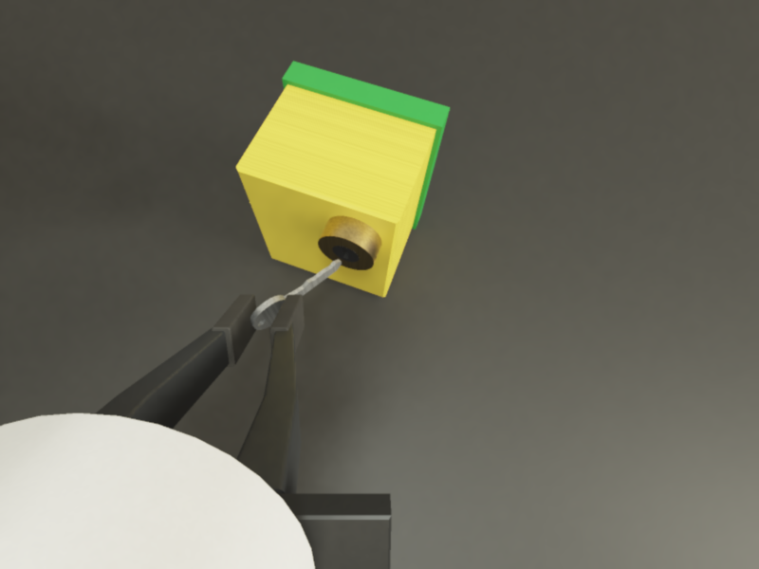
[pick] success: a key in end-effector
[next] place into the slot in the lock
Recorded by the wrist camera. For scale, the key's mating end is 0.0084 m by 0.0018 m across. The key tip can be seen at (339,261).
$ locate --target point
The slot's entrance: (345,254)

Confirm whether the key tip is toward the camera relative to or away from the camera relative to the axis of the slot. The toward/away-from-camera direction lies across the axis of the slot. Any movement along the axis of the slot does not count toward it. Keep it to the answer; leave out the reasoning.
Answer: toward
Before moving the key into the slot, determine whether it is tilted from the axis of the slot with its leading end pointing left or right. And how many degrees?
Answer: right, 28 degrees
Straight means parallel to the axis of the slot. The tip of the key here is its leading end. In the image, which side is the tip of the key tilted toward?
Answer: Right
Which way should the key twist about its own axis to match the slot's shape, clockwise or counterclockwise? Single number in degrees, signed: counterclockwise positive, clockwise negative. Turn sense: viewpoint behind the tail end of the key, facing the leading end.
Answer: -2
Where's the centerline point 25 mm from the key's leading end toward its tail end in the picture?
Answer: (298,292)
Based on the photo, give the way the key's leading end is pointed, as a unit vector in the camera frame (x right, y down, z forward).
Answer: [0.76, -0.59, 0.27]
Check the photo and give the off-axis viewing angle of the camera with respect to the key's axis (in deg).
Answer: 75 degrees
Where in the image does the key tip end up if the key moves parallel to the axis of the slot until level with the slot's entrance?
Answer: (345,249)
